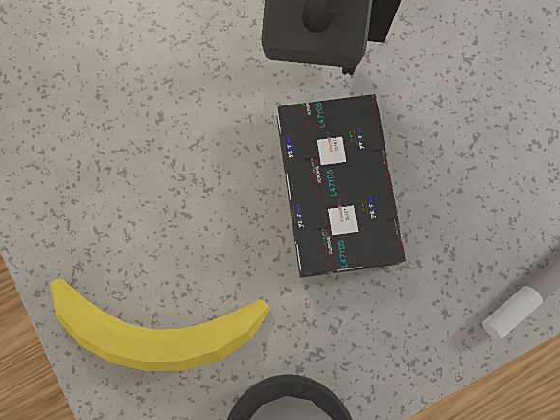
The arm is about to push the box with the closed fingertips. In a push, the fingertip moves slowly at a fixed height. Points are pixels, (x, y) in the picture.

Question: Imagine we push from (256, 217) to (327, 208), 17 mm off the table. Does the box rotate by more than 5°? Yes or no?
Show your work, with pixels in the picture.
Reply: In the picture, it goes mostly right.
The center of mass is at (337, 186).
The push's line passes below the center of mass.
Pushing right, below the center of mass, turns it counterclockwise.
Answer: Yes
